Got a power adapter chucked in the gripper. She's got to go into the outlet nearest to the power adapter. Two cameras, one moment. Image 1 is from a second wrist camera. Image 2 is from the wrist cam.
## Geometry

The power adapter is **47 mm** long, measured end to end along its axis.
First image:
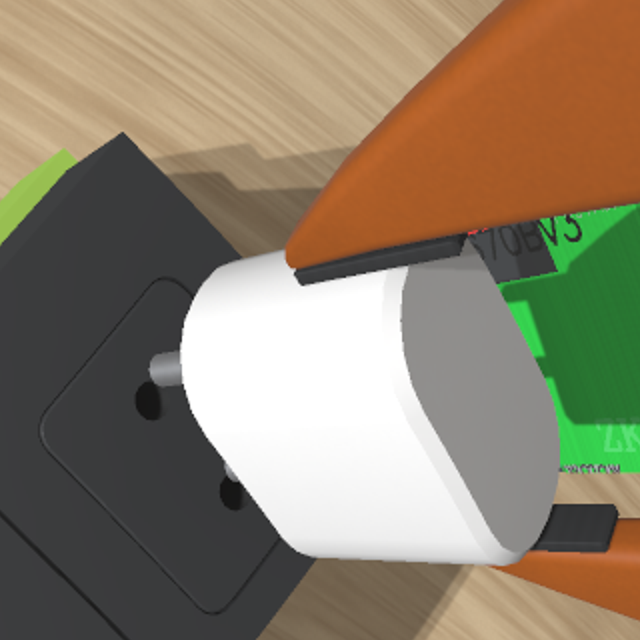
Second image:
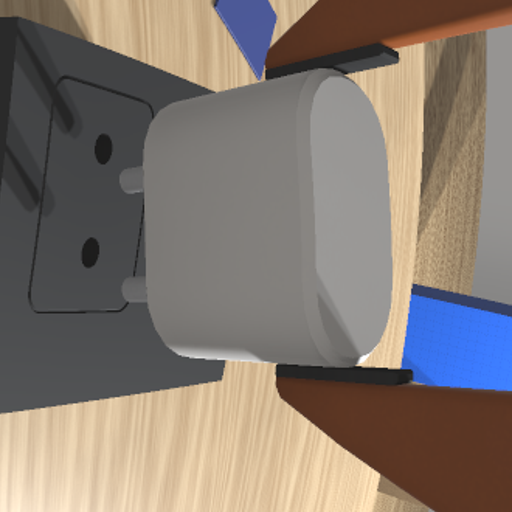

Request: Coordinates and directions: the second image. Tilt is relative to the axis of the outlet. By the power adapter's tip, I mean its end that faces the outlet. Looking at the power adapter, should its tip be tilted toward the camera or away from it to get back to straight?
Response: toward

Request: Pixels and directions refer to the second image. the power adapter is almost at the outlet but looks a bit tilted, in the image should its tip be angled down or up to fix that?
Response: its tip should be angled up.

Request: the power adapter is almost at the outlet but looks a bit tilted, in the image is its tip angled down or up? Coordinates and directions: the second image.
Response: its tip is angled down.

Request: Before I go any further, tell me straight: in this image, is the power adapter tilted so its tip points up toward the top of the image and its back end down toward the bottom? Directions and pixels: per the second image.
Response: No

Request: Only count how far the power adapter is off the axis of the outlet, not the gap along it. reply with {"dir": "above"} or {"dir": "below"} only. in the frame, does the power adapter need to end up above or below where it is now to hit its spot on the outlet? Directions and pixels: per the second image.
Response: {"dir": "above"}
